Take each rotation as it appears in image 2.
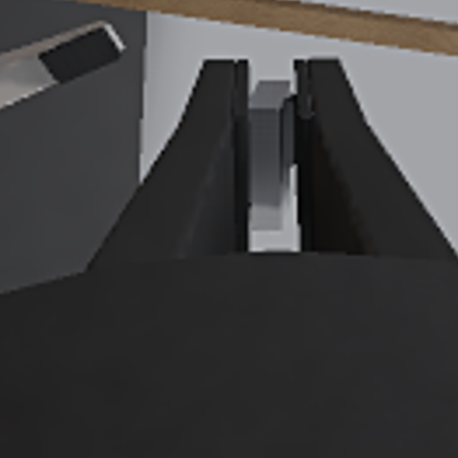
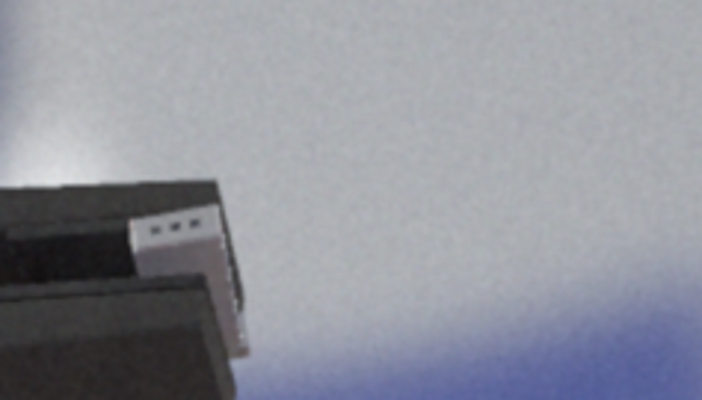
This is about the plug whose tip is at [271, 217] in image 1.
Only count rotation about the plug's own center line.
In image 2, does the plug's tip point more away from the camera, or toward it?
toward
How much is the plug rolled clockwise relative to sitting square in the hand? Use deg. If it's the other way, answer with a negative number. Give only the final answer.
-10.3
